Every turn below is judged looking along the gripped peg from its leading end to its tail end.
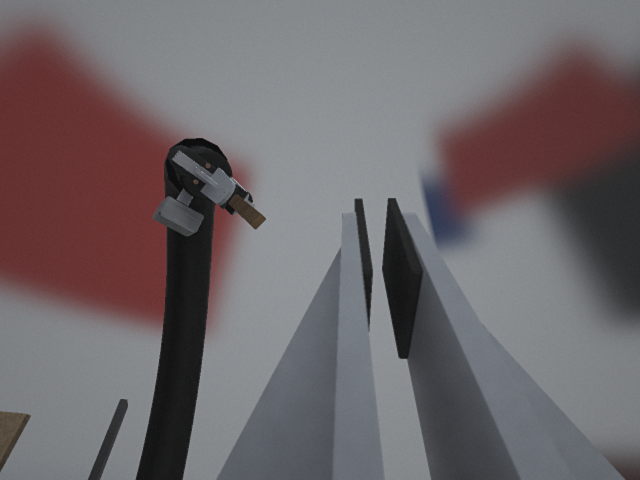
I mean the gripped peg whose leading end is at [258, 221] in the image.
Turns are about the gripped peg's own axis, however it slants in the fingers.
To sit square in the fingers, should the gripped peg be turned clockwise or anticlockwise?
anticlockwise
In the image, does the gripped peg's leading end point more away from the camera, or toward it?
toward
